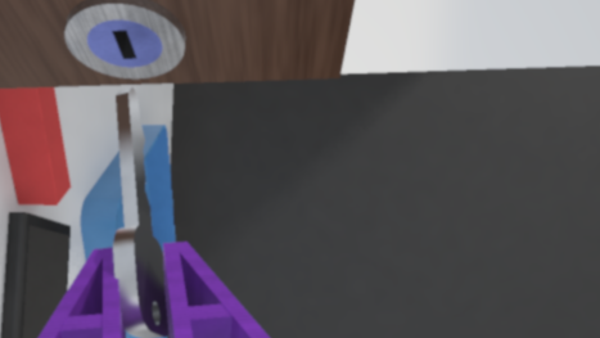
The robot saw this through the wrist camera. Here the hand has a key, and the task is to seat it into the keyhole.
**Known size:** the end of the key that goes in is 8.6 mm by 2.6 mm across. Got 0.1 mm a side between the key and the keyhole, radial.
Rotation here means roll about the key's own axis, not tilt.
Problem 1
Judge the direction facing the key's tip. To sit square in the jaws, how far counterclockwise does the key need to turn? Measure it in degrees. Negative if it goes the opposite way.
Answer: +18.1

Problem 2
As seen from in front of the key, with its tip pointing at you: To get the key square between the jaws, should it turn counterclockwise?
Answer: Yes

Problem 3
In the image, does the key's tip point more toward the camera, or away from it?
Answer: Away
